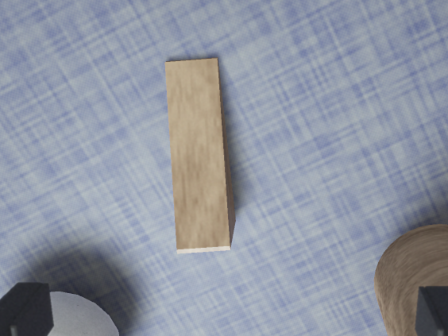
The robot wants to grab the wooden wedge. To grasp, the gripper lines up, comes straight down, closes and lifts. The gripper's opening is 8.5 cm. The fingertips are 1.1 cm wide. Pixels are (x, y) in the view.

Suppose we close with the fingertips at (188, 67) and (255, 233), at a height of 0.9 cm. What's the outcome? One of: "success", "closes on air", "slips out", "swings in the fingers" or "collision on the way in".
slips out
